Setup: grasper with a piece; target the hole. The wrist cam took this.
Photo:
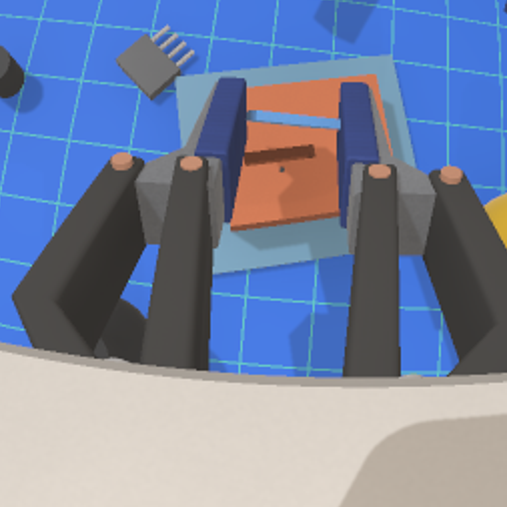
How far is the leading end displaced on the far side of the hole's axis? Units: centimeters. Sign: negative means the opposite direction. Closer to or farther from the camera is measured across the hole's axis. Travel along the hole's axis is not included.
+0.63
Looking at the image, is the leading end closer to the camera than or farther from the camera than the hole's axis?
Farther
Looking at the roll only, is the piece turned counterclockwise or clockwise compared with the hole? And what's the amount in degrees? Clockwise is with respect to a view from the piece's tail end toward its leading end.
Clockwise, 12 degrees
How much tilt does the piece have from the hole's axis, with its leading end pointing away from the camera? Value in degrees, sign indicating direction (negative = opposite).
+15
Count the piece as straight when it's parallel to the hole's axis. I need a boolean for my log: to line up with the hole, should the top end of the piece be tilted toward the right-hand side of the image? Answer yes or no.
no
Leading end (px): (270, 119)
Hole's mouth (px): (279, 155)
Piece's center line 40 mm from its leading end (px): (298, 120)
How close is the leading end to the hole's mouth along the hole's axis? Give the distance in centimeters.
Hard to tell when looking along the axis: probably 0.50 to 2.60 cm. A side view would help.
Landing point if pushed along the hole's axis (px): (267, 133)
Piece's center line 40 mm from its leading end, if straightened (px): (280, 73)
